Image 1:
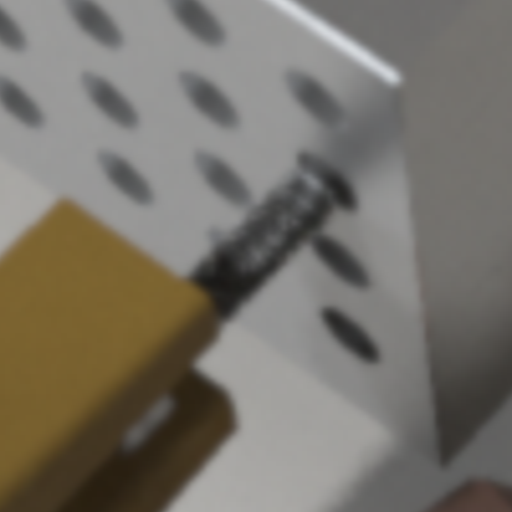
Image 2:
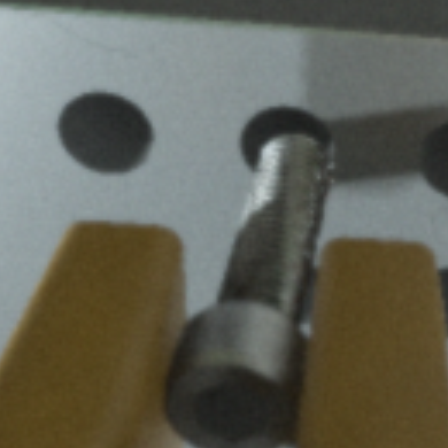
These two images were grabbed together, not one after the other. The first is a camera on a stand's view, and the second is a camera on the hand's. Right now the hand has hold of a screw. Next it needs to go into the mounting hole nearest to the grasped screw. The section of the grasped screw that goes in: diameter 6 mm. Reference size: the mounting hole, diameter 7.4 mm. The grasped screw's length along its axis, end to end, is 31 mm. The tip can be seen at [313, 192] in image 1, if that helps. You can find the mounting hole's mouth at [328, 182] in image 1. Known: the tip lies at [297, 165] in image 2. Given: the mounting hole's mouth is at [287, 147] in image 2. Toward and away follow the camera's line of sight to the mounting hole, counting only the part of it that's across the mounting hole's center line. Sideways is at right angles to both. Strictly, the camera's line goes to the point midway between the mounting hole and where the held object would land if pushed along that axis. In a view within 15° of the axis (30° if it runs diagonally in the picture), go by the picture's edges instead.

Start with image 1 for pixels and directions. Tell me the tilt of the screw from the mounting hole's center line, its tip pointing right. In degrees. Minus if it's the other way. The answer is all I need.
1
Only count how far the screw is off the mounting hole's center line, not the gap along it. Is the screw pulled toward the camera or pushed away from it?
pushed
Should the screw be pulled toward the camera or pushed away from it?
pulled
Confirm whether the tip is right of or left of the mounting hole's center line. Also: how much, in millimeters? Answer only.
Left, 0.4 mm
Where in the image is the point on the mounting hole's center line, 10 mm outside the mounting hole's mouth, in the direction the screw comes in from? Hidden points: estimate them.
[255, 258]
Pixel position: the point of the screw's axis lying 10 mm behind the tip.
[240, 265]
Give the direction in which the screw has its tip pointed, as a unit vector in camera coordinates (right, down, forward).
[0.62, -0.67, 0.41]
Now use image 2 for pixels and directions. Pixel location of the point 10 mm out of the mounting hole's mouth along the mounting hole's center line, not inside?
[274, 216]
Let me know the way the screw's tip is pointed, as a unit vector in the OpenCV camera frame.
[0.02, -0.62, 0.78]
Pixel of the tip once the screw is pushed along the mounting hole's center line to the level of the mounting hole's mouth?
[298, 156]
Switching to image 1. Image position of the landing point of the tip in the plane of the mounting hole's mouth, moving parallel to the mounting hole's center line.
[322, 182]
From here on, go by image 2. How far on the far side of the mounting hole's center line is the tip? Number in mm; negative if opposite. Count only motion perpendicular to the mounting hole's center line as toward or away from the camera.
0.6
